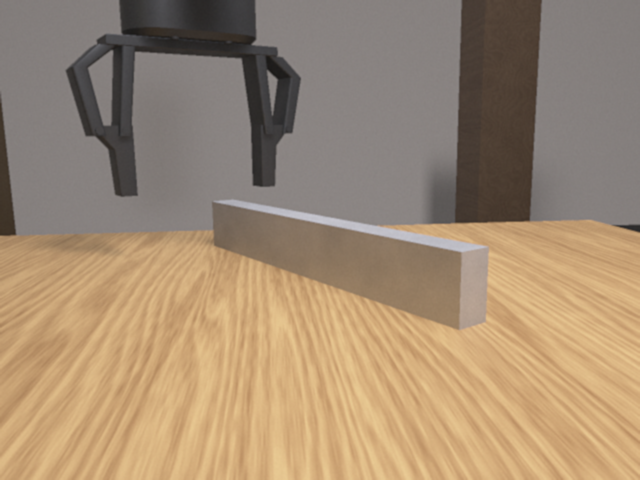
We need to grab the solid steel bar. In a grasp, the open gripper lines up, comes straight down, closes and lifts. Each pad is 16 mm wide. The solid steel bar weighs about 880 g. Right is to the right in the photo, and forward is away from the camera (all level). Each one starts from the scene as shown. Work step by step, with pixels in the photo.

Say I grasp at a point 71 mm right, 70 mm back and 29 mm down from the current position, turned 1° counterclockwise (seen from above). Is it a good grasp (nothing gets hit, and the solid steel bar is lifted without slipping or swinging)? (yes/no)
Open fingertips: [234, 264] and [366, 245]
Their height above the table: 12 mm
Way in: clear.
The fingers overlap it by 20 mm from their tips.
Width at the pads: 16 mm
Once gripped, the pads press on it head-on.
Weight: about 880 g
Center of mass: [313, 246], 1 mm horizontally from the middle of where it's gripped
The pads can hold that.
Answer: yes

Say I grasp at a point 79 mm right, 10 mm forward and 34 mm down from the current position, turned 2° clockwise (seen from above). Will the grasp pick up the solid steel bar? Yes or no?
Open fingertips: [264, 243] and [370, 230]
Their height above the table: 7 mm
Way in: a finger hits the solid steel bar at [255, 209].
Answer: No

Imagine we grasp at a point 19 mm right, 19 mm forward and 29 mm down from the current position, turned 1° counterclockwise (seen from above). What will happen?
Open fingertips: [175, 235] and [286, 222]
Their height above the table: 12 mm
Way in: clear.
The fingers overlap it by 19 mm from their tips.
Width at the pads: 15 mm
Once gripped, the pads press on it head-on.
Weight: about 880 g
Center of mass: [313, 246], 103 mm horizontally from the middle of where it's gripped
That's more twist than the pads can resist.
Answer: It swings in the fingers, since they grip too far from its center of mass.
